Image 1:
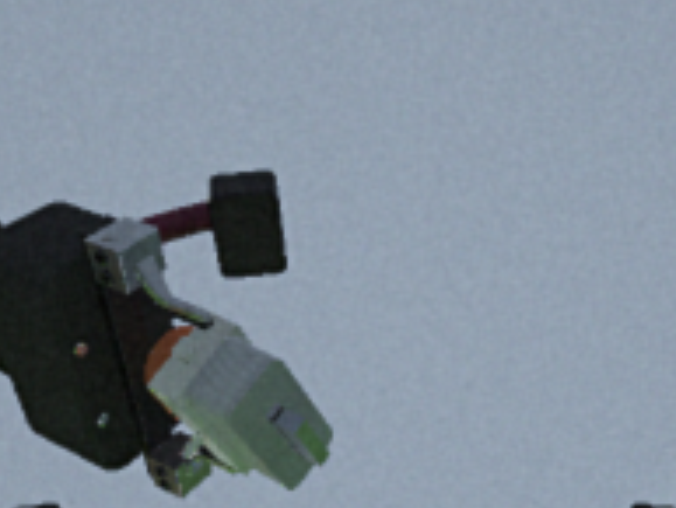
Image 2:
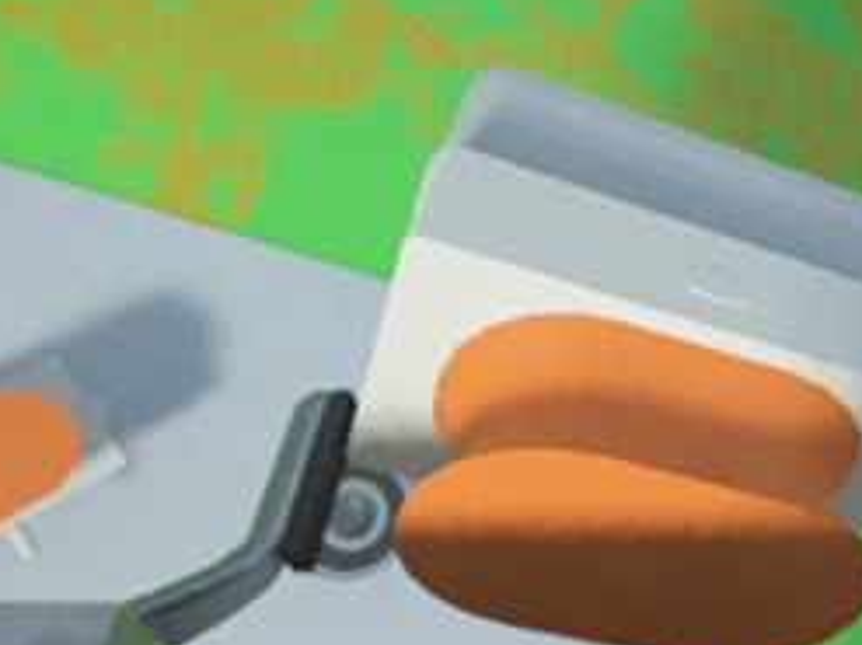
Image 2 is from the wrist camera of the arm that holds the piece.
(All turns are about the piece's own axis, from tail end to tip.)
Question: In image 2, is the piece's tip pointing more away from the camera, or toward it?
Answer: Away
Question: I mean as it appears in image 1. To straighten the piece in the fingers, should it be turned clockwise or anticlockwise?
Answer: Clockwise
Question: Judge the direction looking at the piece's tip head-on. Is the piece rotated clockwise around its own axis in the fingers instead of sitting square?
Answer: No
